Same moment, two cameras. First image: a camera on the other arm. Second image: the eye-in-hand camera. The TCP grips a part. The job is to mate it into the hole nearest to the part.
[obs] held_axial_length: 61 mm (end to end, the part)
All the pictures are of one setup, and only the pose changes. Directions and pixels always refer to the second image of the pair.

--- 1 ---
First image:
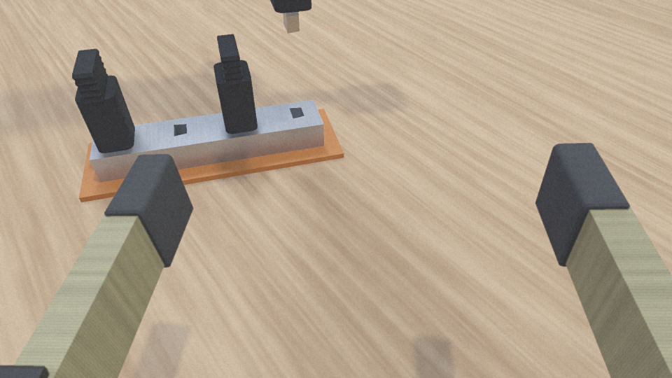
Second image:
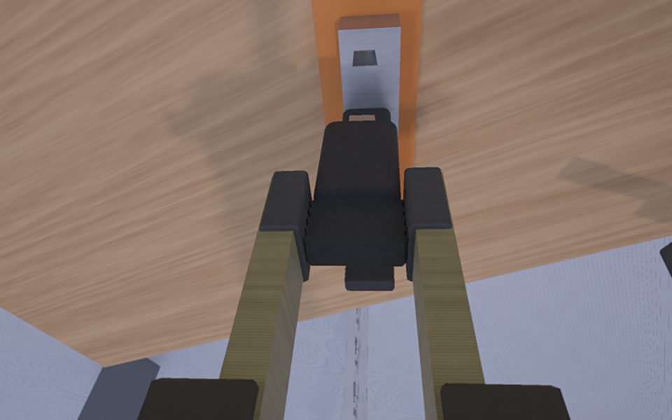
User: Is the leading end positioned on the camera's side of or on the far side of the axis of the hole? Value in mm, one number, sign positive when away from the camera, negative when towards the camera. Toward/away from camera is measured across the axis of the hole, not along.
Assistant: 0
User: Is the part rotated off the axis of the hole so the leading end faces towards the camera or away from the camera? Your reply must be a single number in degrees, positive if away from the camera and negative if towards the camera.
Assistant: 0
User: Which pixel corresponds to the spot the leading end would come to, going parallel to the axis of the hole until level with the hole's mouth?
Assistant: (364, 58)

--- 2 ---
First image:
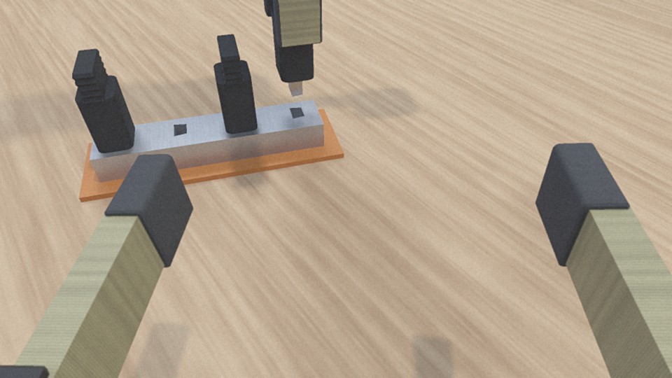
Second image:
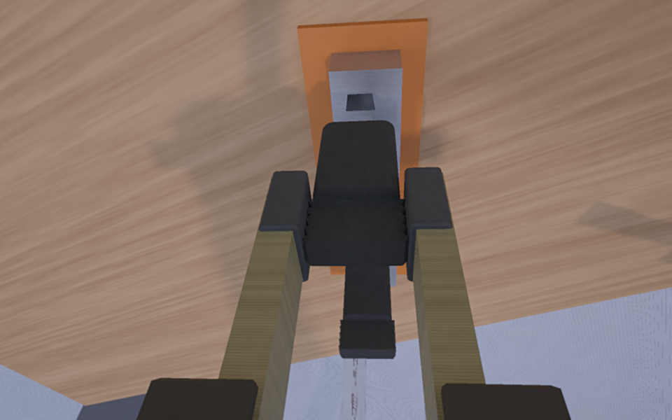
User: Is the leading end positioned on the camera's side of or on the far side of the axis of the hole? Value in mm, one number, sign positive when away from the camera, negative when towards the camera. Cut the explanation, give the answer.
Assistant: 0
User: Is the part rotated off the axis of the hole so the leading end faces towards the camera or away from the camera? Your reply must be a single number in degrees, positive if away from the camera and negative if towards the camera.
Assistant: 0
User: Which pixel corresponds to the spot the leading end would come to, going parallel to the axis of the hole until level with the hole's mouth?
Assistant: (360, 102)

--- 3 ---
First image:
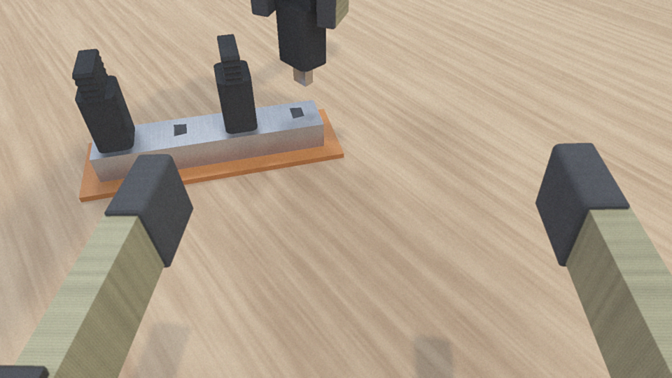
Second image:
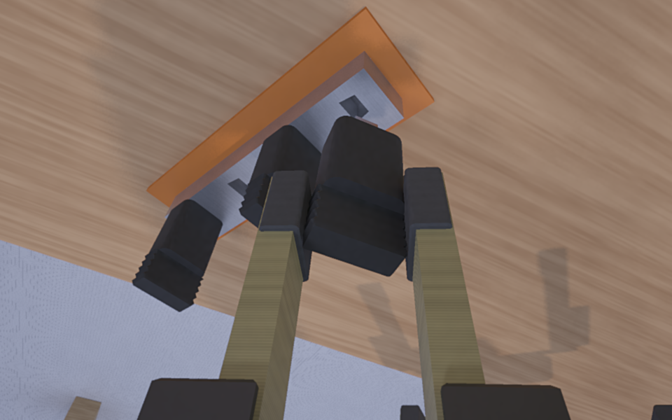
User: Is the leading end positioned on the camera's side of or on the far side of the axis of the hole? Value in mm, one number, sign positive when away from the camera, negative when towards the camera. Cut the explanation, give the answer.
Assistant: -4
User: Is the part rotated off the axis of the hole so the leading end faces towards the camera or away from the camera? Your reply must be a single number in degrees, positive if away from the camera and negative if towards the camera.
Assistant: 1
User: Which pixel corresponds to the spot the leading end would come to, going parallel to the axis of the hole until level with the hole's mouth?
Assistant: (364, 99)

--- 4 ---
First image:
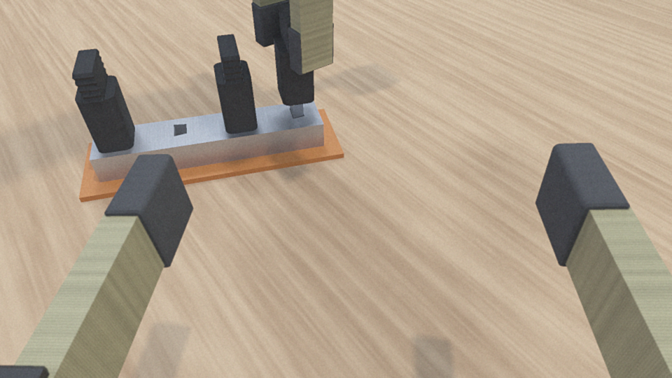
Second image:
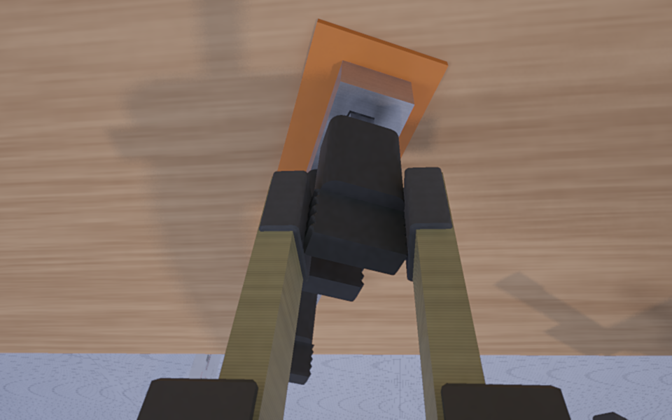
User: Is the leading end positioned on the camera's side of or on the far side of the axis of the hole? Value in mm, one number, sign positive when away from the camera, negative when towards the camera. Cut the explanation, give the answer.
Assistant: 0
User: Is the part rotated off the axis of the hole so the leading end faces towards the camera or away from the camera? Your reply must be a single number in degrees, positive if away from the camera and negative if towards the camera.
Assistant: 0
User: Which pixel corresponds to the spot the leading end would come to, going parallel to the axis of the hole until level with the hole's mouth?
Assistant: (359, 123)
